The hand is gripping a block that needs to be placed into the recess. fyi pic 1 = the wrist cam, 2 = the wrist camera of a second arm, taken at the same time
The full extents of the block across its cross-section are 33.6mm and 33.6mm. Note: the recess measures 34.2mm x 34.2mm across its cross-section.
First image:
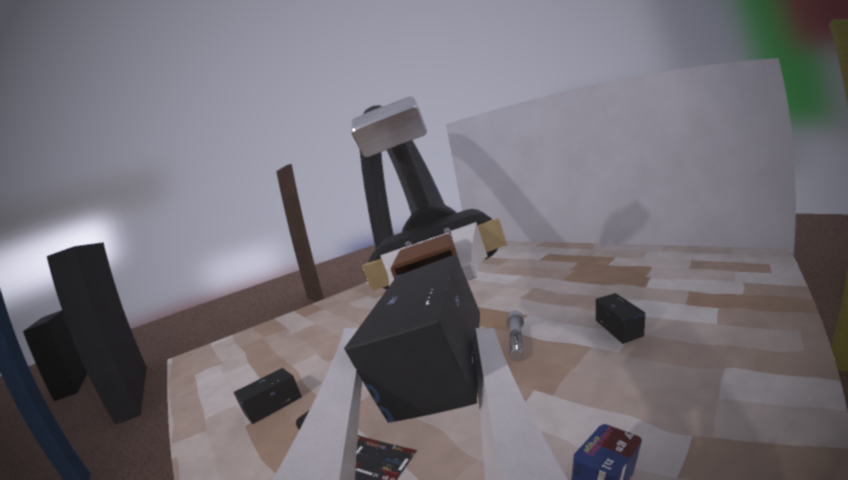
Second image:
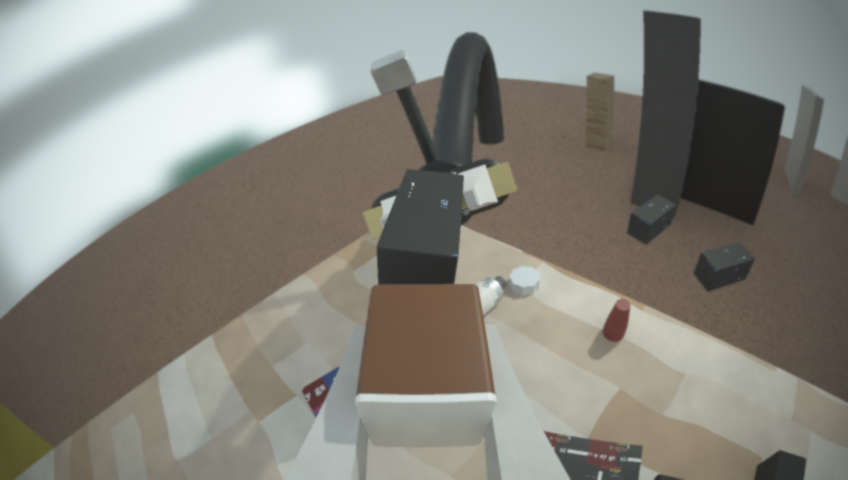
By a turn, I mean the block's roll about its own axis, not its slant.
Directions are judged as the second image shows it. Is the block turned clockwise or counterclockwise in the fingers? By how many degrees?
Clockwise, 23.7°
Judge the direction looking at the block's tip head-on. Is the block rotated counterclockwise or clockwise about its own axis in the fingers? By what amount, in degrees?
Clockwise, 23.7°
